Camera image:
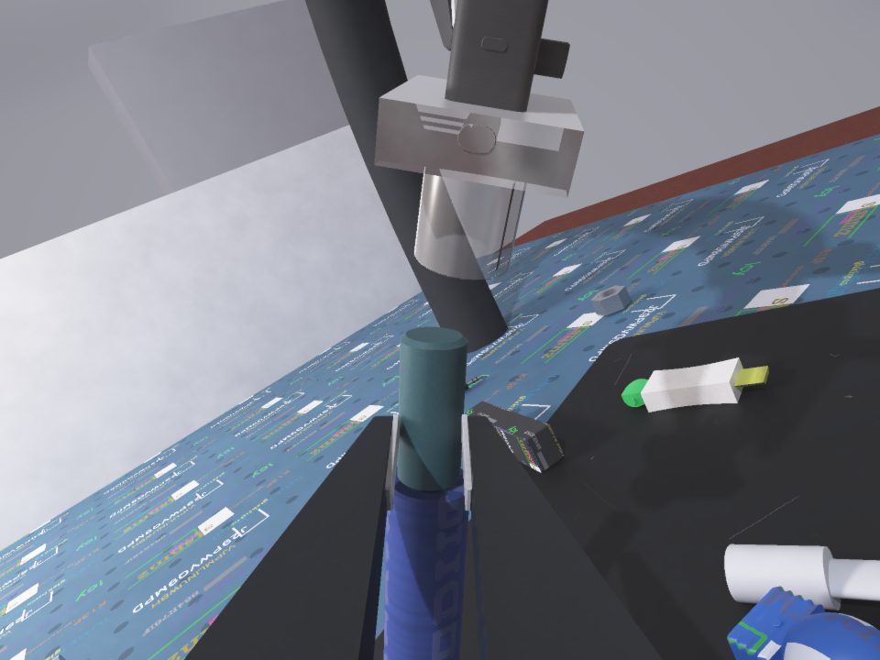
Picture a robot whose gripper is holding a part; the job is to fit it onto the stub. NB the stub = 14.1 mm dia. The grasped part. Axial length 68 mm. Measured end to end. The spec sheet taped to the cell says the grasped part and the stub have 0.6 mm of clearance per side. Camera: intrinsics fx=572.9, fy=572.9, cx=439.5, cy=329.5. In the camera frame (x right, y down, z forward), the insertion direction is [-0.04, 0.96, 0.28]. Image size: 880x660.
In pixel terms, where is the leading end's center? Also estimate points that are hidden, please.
(461, 259)
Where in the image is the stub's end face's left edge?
(405, 333)
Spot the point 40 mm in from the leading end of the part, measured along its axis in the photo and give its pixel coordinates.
(497, 41)
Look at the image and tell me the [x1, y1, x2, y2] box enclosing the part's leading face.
[414, 240, 508, 280]
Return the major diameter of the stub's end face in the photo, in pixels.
57 px
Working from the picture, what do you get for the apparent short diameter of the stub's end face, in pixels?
16 px
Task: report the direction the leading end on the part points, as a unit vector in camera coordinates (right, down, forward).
[-0.13, 0.86, 0.50]
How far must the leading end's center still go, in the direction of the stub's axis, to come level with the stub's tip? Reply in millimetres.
15.5 mm
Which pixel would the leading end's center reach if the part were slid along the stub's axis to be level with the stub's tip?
(458, 332)
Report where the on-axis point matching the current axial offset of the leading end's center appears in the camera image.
(436, 260)
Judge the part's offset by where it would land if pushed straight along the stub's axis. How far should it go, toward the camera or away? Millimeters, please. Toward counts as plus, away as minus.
+2.2 mm
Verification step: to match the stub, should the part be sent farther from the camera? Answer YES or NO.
NO
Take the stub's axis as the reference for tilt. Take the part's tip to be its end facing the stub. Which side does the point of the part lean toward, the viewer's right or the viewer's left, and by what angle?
The viewer's left, 6°
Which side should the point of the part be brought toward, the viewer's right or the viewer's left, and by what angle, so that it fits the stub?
The viewer's right, 6°
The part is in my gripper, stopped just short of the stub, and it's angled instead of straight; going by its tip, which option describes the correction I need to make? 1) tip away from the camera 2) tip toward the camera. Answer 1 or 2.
2
